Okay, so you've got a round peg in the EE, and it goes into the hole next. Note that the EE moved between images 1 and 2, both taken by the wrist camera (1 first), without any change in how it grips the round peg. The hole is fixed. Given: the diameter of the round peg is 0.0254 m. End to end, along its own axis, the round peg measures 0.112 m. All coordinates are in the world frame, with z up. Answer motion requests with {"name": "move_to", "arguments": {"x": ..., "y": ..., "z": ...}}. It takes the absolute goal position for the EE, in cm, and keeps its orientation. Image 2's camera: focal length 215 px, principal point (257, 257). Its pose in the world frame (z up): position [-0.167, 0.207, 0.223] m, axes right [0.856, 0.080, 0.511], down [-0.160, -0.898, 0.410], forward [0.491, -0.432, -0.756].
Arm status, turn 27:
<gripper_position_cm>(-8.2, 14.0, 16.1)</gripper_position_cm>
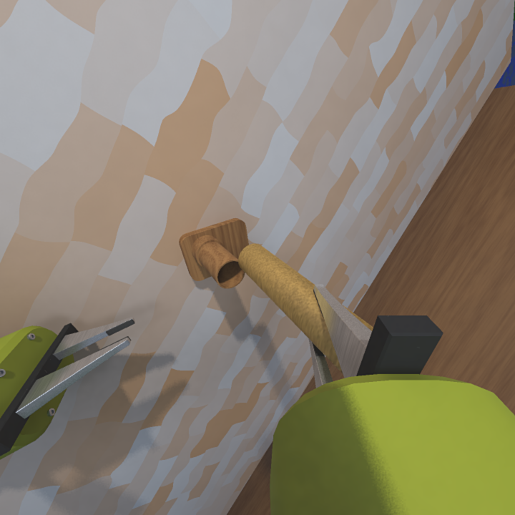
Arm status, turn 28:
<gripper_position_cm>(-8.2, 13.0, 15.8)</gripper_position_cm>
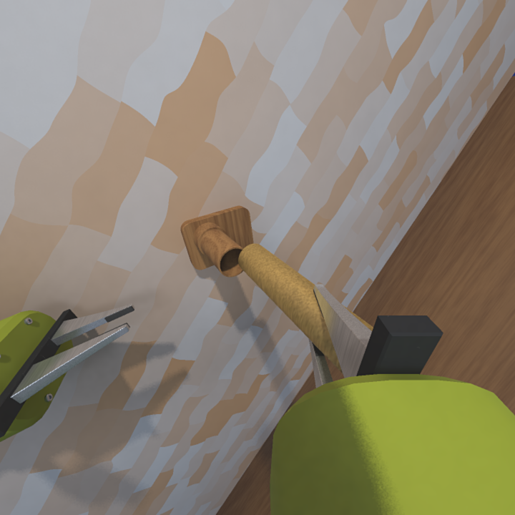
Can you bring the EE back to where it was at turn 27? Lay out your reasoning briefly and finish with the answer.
Now at (-8.2, 13.0, 15.8)
Move by (0.0, 1.0, 0.3)
x: -8.2 + 0.0 = -8.2
y: 13.0 + 1.0 = 14.0
z: 15.8 + 0.3 = 16.1
=> {"name": "move_to", "arguments": {"x": -8.2, "y": 14.0, "z": 16.1}}

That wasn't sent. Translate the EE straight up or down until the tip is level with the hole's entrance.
{"name": "move_to", "arguments": {"x": -8.2, "y": 13.0, "z": 14.9}}

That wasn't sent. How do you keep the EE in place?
{"name": "move_to", "arguments": {"x": -8.2, "y": 13.0, "z": 15.8}}
